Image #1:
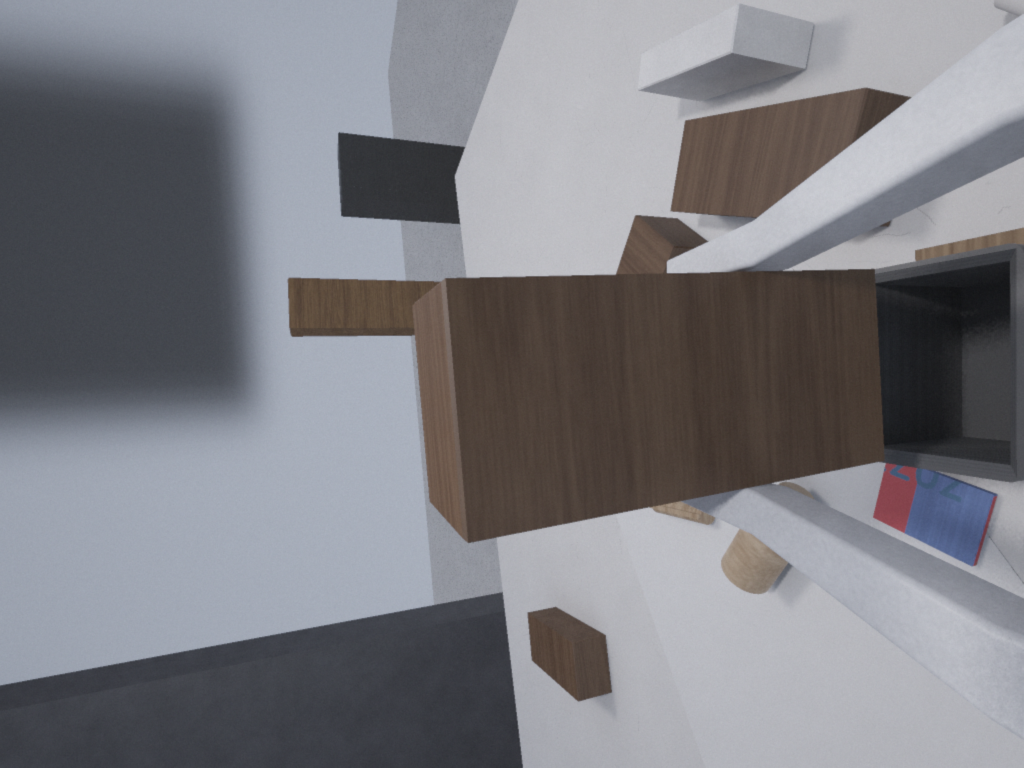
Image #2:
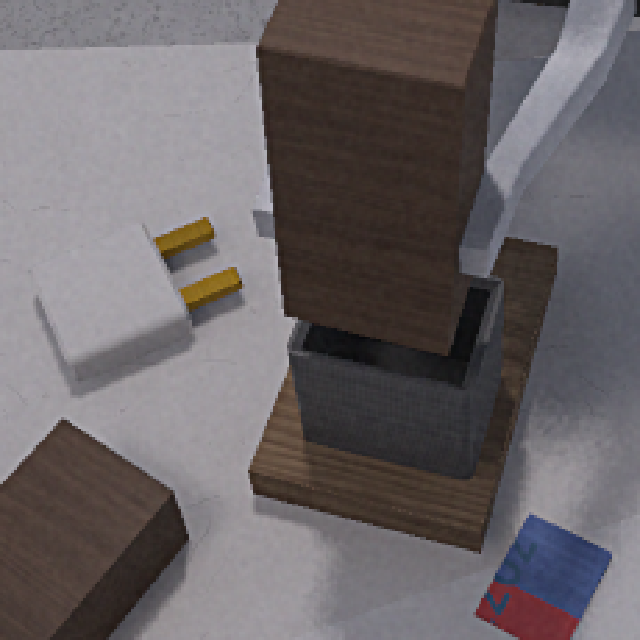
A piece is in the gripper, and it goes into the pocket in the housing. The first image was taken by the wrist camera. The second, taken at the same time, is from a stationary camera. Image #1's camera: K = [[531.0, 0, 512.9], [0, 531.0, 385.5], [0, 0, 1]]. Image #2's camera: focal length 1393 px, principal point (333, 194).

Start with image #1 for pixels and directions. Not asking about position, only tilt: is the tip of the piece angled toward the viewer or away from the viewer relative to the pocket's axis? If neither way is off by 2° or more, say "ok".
ok

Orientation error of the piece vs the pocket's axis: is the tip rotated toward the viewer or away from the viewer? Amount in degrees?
0°

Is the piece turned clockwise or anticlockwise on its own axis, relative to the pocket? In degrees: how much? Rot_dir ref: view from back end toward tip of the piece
0°

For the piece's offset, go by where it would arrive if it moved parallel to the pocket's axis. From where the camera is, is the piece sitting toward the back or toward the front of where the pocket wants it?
back

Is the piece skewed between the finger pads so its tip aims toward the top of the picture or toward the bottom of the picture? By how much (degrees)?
up, 5°

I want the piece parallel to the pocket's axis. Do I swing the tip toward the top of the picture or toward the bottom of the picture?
down

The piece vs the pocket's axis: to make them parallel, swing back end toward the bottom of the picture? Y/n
no

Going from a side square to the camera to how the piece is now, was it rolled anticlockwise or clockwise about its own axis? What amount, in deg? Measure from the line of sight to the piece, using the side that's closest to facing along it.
clockwise, 4°

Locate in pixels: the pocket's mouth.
(926, 365)

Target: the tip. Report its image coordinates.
(822, 366)

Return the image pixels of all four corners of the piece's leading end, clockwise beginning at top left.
(772, 291), (874, 272), (883, 457), (781, 443)

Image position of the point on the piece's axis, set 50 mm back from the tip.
(634, 386)

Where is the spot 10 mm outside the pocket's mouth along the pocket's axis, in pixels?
(896, 366)

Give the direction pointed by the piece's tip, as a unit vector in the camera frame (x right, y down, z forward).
[0.94, -0.09, 0.34]

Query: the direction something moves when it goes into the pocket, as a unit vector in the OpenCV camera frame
[0.94, -0.04, 0.34]

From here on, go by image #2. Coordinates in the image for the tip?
(381, 290)

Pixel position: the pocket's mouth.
(396, 315)

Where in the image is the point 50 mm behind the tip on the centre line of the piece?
(380, 154)

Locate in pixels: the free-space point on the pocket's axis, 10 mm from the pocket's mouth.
(394, 292)

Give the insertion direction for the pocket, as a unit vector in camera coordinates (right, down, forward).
[0.08, 0.63, 0.77]

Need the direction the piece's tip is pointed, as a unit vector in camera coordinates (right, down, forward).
[0.03, 0.62, 0.78]

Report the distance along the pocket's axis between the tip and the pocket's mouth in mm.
21.9 mm

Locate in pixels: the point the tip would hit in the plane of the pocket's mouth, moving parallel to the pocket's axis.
(385, 341)

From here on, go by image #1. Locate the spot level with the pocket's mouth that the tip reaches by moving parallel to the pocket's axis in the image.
(889, 364)
